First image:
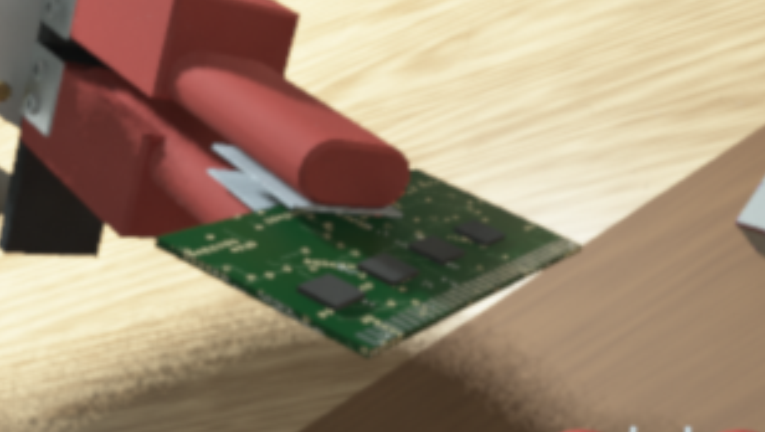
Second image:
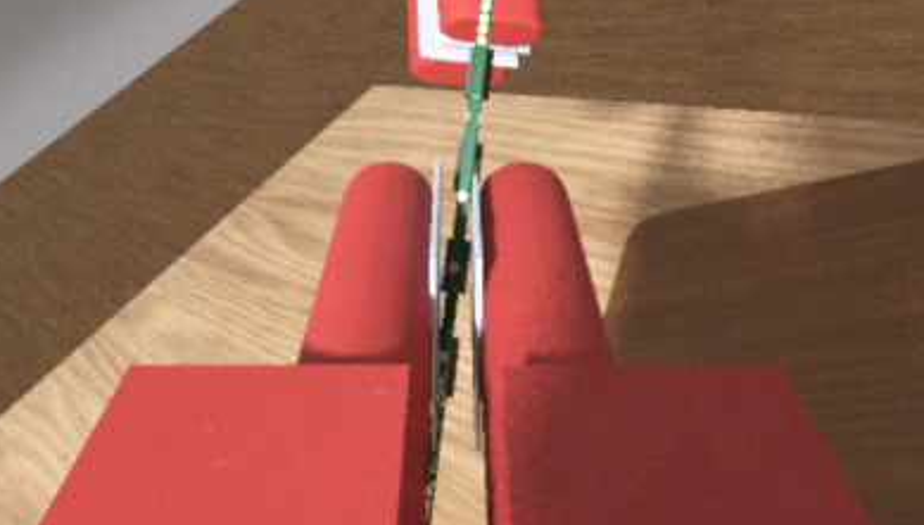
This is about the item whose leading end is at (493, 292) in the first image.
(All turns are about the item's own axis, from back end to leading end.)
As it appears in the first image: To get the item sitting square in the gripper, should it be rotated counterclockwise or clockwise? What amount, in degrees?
clockwise, 7°
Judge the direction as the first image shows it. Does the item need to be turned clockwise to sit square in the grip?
yes
